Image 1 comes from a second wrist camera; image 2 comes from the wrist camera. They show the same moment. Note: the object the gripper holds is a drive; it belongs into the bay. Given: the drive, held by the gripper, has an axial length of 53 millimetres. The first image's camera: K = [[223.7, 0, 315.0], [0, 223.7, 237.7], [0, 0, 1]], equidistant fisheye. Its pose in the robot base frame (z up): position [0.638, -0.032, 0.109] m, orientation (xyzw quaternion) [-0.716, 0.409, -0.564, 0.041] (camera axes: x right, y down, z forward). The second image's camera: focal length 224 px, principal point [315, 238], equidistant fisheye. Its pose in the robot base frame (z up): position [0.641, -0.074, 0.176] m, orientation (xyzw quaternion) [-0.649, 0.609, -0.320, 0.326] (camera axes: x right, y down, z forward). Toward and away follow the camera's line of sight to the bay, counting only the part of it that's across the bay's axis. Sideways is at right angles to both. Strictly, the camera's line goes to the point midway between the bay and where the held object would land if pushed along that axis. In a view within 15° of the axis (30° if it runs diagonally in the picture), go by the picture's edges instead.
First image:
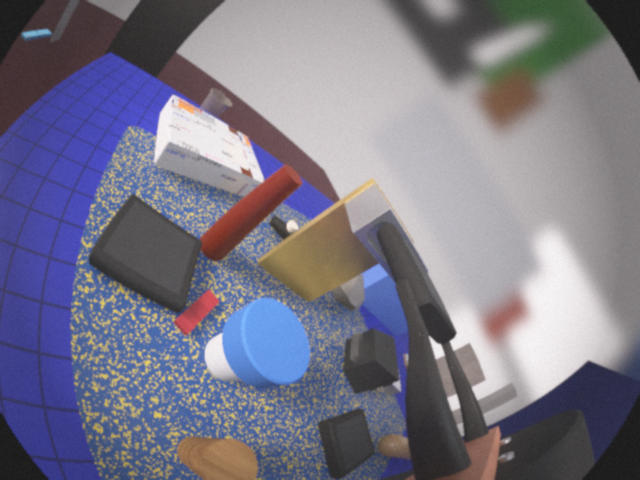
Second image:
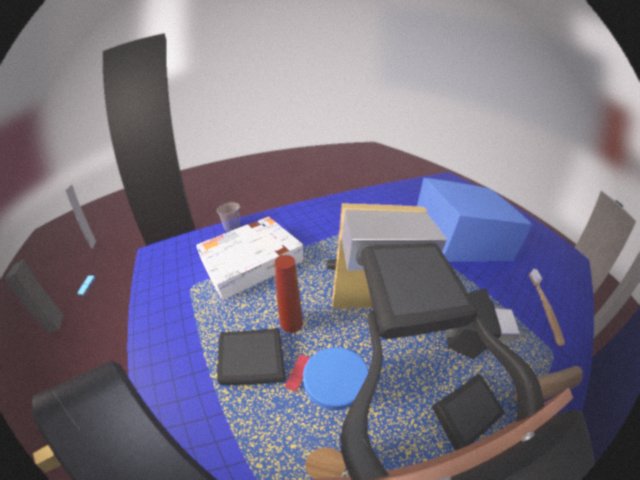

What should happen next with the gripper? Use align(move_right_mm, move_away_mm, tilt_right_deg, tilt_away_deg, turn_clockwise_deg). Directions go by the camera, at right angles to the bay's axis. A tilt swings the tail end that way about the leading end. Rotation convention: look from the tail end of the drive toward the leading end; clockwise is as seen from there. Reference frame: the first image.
align(-3.8, 0.5, -1, 1, 3)
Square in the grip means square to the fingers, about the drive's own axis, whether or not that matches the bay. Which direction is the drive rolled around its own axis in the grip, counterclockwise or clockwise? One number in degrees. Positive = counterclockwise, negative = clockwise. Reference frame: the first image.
0
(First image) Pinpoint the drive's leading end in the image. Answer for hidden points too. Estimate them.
[402, 252]
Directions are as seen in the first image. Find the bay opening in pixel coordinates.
[396, 255]
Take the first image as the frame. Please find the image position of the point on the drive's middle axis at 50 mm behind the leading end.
[434, 322]
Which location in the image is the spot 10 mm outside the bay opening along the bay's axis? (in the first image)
[401, 266]
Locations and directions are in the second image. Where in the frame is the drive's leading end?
[401, 251]
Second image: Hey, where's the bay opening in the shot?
[399, 255]
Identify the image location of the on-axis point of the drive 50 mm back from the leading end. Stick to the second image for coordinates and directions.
[431, 322]
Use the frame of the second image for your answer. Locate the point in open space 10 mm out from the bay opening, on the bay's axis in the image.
[404, 267]
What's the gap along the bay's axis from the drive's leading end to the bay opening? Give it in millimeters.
0.4 mm
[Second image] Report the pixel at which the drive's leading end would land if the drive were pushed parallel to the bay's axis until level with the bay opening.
[400, 250]
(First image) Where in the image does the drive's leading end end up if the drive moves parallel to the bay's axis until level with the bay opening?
[402, 251]
